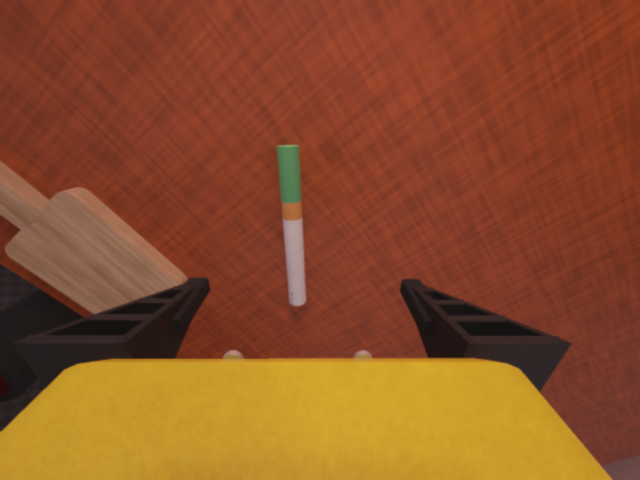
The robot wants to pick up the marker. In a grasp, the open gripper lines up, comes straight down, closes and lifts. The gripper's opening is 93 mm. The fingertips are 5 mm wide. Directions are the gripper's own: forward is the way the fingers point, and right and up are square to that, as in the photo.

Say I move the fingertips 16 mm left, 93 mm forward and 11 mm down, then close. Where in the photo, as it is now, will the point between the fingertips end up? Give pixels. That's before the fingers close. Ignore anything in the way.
(291, 230)

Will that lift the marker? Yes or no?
Yes
